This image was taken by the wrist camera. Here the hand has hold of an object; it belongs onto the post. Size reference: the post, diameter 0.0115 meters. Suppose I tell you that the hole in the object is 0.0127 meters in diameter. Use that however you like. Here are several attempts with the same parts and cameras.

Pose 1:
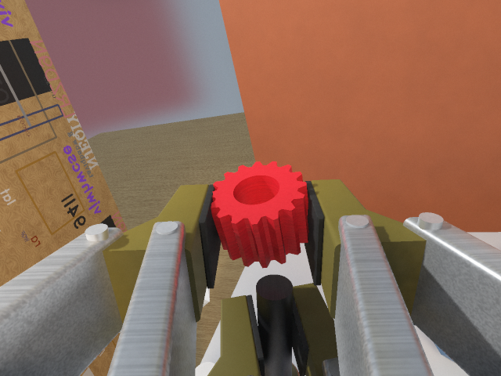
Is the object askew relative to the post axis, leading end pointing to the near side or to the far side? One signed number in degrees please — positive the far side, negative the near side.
12

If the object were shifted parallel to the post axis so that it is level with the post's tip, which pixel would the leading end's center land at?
(266,277)

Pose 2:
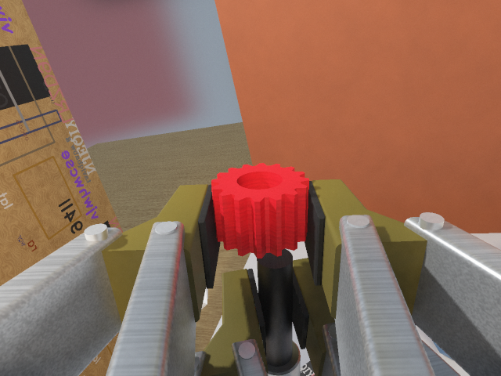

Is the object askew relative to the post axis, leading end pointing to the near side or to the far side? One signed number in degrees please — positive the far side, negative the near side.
0

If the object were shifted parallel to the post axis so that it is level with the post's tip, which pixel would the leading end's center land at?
(262,263)

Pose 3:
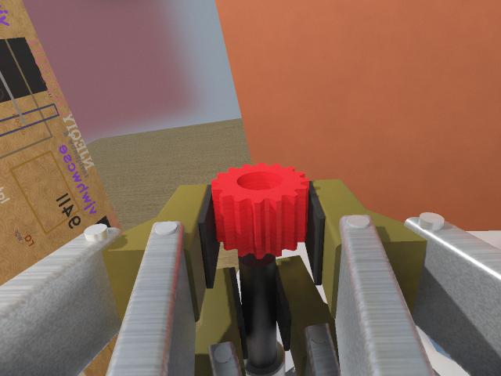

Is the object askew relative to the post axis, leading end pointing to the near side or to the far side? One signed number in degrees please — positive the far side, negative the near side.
0

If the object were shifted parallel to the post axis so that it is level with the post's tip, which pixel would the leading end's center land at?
(262,253)

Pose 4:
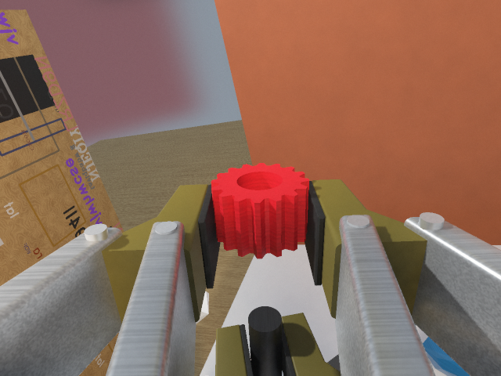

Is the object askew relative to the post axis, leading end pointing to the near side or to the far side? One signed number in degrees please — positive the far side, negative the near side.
0

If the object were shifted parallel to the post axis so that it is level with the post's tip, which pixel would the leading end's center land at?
(264,318)

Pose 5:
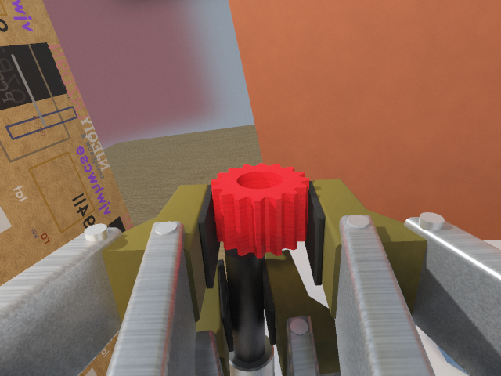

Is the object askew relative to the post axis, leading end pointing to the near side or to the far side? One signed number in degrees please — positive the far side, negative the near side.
0

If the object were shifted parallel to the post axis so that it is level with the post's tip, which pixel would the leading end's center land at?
(262,248)

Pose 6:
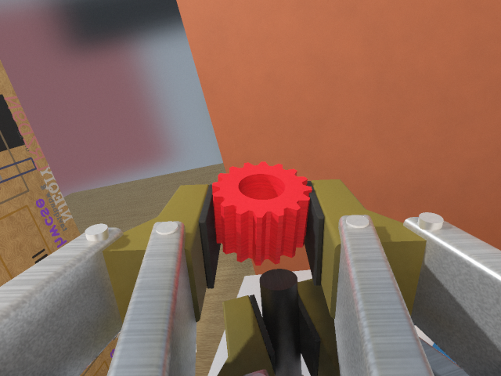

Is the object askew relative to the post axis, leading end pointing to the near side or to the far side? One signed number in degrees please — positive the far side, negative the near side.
16

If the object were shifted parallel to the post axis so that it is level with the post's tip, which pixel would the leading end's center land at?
(263,273)

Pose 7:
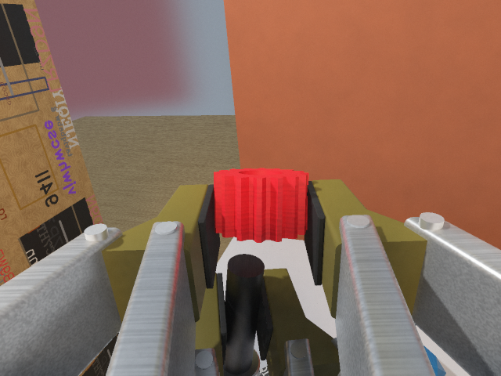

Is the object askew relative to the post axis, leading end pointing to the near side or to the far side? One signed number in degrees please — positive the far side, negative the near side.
-16

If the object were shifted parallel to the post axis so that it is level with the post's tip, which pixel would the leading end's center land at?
(256,265)

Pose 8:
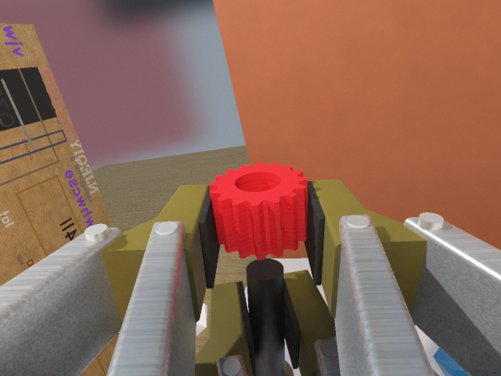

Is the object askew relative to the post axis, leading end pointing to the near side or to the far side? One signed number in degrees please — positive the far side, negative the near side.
6

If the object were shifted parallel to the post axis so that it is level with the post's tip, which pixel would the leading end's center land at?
(263,265)
